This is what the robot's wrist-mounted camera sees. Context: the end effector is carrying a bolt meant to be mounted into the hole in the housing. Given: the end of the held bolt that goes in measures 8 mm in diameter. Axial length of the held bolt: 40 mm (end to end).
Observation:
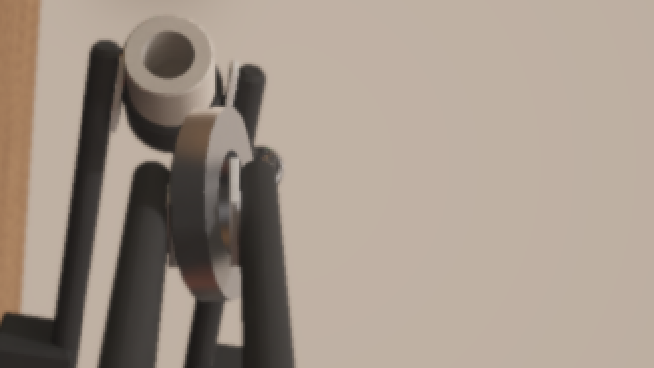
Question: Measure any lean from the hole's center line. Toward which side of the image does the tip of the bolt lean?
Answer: Right
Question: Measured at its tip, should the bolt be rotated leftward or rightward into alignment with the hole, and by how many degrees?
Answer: Leftward, 16.3°
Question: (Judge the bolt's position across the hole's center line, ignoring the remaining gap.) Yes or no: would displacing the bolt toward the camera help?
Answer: No
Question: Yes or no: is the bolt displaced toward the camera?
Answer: Yes
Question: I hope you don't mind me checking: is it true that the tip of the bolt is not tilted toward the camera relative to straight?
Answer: Yes
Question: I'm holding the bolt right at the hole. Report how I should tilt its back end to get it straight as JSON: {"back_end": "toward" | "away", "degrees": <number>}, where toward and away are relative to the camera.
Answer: {"back_end": "away", "degrees": 30.9}
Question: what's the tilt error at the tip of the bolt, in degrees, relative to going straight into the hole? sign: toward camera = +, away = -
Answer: -30.9°
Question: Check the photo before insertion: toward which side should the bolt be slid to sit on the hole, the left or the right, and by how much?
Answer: The left, 14.7 mm
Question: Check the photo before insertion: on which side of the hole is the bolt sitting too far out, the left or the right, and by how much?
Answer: The right, 14.7 mm
